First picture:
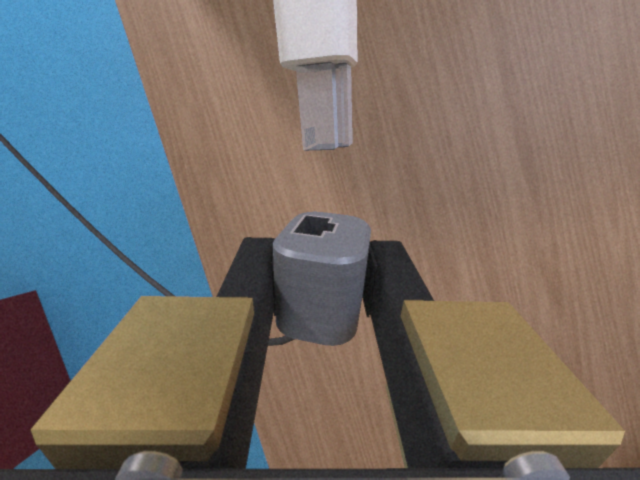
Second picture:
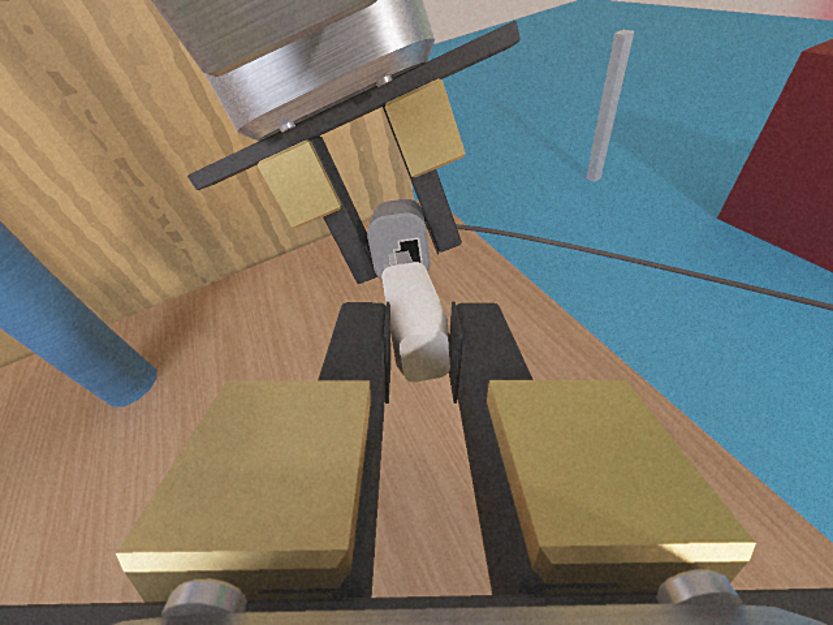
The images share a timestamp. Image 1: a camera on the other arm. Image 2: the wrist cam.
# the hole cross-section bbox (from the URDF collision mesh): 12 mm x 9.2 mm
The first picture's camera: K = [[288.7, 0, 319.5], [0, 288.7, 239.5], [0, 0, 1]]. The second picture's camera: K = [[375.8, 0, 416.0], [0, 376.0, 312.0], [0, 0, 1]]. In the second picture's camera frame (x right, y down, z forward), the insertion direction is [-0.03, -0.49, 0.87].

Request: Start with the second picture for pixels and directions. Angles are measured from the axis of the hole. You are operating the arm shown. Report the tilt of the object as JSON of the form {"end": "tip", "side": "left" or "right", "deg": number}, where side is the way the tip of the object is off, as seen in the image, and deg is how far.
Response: {"end": "tip", "side": "left", "deg": 7}
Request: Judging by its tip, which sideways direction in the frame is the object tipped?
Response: Left
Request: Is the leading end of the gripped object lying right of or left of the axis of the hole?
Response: Left
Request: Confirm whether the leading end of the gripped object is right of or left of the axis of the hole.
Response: Left
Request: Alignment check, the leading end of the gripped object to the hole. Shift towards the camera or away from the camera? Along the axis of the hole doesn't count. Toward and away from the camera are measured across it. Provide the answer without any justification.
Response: Away
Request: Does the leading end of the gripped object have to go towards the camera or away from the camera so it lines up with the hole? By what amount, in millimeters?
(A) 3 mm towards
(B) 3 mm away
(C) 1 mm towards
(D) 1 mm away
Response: B
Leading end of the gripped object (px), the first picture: [325, 146]
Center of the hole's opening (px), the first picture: [312, 225]
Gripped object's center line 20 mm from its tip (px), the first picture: [319, 36]
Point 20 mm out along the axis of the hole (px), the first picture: [315, 145]
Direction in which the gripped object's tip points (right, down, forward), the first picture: [0.07, 0.91, 0.41]
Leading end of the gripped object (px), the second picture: [400, 268]
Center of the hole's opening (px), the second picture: [410, 255]
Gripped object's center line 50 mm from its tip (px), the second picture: [424, 355]
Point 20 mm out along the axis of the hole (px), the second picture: [411, 276]
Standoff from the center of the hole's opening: 20 mm
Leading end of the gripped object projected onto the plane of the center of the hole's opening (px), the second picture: [401, 247]
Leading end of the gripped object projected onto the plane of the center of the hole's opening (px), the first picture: [321, 232]
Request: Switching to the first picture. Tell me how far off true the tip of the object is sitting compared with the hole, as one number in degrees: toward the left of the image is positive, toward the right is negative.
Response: -6°
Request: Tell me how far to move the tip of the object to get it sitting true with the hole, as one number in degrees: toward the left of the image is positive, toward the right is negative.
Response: 6°
